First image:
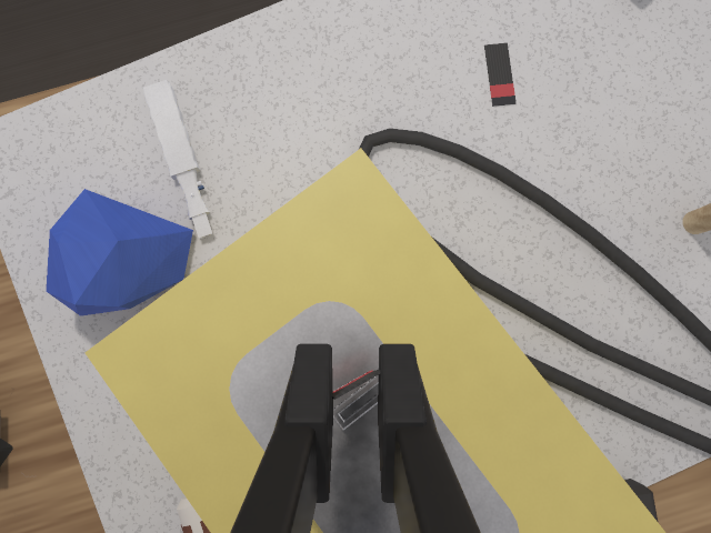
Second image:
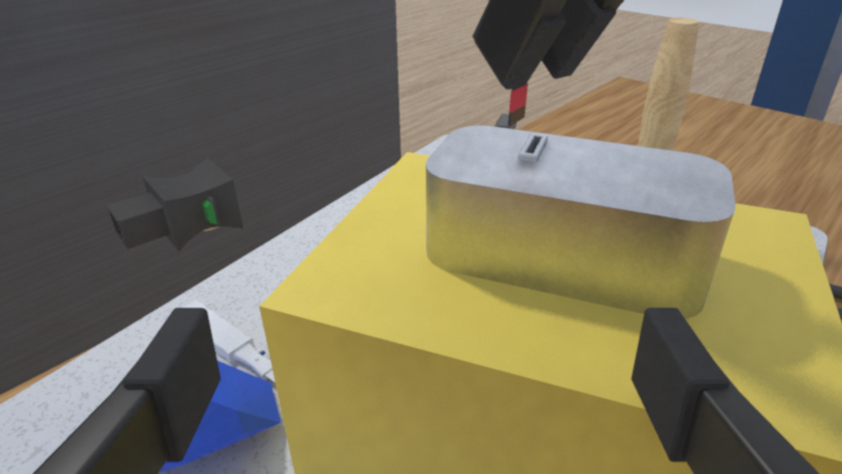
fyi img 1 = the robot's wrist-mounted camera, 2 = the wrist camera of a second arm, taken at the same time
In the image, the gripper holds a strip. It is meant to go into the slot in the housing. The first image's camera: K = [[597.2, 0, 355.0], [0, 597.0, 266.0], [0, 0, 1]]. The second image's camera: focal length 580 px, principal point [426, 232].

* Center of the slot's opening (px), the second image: [533, 144]
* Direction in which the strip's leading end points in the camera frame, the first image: [-0.09, 0.20, 0.98]

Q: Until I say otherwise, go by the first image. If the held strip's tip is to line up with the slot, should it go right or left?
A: Right

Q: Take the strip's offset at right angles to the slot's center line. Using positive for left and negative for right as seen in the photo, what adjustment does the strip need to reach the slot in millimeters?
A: -3.3 mm
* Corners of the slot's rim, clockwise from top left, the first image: [339, 413], [379, 382], [384, 389], [344, 420]
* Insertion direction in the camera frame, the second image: [0.01, 0.84, 0.54]
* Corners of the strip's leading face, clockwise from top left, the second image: [507, 125], [521, 117], [524, 117], [510, 126]
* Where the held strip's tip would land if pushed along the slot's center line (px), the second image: [514, 141]

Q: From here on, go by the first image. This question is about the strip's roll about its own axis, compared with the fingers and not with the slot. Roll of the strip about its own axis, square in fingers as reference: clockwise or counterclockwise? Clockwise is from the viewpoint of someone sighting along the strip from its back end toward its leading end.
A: Counterclockwise

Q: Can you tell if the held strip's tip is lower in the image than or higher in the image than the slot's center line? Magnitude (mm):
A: Higher, 4.6 mm

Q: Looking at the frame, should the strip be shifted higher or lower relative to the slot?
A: Lower
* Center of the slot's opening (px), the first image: [361, 401]
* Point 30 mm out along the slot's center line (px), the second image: [544, 40]
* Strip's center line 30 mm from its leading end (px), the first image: [359, 383]

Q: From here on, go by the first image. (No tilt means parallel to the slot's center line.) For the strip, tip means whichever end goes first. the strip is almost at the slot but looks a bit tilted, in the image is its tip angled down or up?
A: its tip is angled down.

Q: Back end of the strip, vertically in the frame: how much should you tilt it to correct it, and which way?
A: 4°, down
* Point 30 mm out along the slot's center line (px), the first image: [363, 416]
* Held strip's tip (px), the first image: [348, 384]

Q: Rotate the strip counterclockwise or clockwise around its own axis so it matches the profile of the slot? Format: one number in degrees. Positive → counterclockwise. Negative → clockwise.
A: 8

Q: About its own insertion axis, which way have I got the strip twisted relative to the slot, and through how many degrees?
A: Clockwise, through 8 degrees.
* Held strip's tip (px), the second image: [516, 121]
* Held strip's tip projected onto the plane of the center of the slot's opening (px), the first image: [348, 382]
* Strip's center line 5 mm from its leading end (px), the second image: [518, 104]
